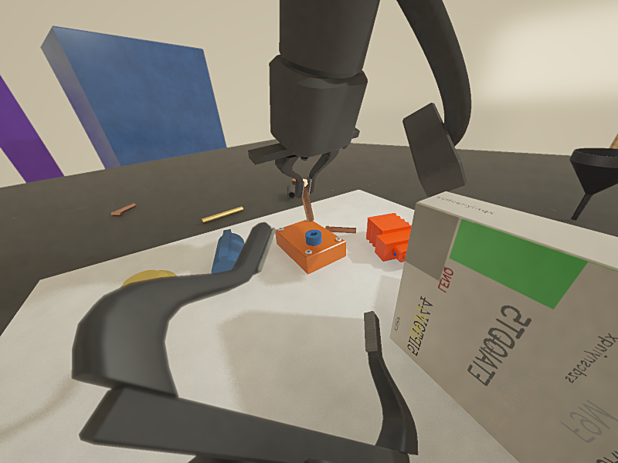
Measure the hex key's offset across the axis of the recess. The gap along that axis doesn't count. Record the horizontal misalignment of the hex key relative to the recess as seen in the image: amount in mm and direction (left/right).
1.6 mm left
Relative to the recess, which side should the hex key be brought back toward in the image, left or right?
Right
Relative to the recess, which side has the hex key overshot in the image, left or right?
Left
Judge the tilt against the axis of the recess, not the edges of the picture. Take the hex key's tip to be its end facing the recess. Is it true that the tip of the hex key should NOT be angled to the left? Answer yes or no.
no
